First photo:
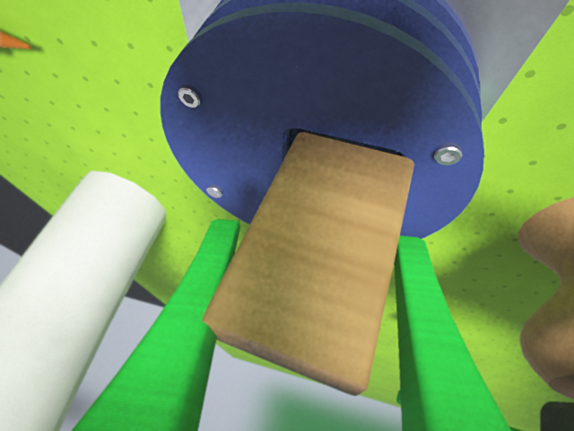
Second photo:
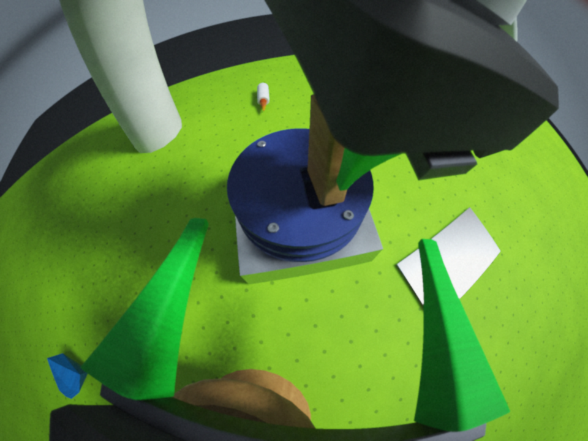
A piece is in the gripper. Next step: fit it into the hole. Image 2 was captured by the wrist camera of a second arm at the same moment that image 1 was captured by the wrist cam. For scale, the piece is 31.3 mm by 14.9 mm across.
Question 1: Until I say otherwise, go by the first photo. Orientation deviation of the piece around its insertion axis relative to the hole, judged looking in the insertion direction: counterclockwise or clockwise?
counterclockwise
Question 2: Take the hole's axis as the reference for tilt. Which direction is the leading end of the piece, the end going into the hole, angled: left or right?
right
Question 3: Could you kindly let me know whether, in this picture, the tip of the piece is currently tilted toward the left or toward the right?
The tip is tilted toward the right.
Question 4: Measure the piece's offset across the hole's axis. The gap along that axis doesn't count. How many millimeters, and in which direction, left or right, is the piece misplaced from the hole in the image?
2.9 mm, right
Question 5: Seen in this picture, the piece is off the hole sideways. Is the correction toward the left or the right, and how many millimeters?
Toward the left, 2.9 mm
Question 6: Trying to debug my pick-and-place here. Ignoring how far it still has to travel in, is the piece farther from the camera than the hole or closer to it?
Closer
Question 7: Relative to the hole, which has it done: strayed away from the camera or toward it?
toward
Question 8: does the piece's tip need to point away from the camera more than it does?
no
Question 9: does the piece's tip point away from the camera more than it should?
yes
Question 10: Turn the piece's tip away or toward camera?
toward
